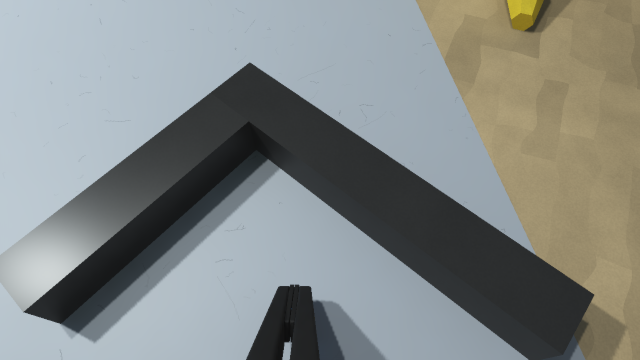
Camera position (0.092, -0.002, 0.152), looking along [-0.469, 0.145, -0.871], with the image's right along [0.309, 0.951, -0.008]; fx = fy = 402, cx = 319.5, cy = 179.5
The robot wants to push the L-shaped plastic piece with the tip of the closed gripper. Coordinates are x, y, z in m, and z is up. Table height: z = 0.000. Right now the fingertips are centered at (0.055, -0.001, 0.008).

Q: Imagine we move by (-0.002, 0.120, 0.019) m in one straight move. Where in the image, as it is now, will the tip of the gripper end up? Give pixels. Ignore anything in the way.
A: (611, 168)

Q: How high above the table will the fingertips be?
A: 0.028 m

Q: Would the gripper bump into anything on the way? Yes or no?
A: Yes
